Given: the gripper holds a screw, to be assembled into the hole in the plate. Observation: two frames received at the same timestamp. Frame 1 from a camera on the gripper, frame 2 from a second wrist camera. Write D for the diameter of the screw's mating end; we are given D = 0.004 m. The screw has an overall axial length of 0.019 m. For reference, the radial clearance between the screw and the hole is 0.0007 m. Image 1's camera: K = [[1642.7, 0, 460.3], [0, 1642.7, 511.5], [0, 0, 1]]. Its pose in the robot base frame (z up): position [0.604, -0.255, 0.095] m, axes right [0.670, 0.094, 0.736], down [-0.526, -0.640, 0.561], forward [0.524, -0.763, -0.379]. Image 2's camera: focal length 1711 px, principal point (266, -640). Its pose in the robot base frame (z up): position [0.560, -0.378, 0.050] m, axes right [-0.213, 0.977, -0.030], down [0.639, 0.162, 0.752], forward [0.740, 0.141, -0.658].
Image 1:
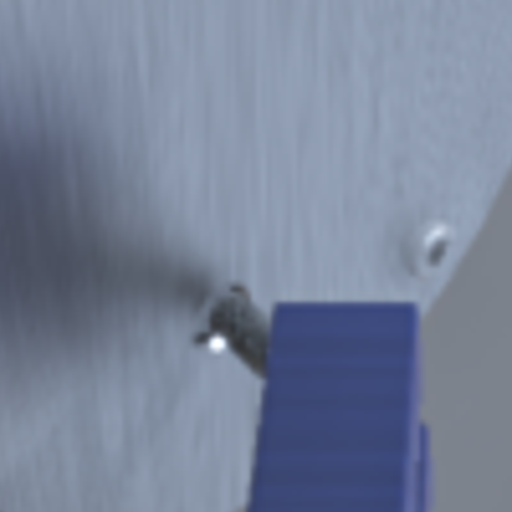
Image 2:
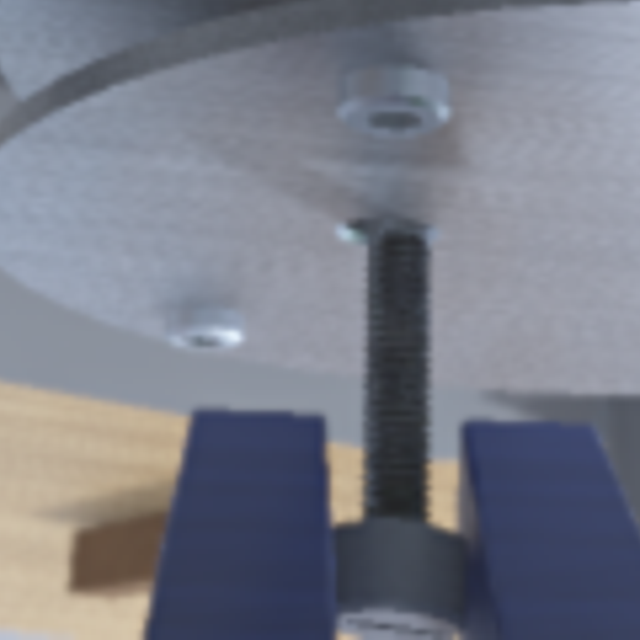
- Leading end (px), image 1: (227, 310)
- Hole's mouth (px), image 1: (221, 317)
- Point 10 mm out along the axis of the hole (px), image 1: (308, 383)
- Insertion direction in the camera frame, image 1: [-0.74, -0.56, 0.38]
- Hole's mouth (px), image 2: (387, 232)
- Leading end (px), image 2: (399, 241)
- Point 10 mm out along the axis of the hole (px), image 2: (390, 424)
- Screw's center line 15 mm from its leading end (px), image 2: (396, 532)
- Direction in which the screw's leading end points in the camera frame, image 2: [0.07, -0.67, 0.74]
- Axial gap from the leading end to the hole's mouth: 0.4 mm
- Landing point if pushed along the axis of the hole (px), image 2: (399, 235)
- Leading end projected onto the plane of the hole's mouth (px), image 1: (223, 308)
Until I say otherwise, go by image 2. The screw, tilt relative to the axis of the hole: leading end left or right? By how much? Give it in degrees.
Right, 2 degrees
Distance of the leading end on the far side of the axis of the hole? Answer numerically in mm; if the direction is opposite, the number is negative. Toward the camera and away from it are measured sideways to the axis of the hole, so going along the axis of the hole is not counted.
0.5
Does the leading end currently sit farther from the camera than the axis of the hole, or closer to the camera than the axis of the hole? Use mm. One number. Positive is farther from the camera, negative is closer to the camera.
0.5
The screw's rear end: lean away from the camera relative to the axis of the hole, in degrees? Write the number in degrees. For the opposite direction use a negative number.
-7
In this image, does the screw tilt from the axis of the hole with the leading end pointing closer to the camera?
No
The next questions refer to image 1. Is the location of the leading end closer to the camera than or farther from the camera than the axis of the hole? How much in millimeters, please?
Closer, 0.5 mm
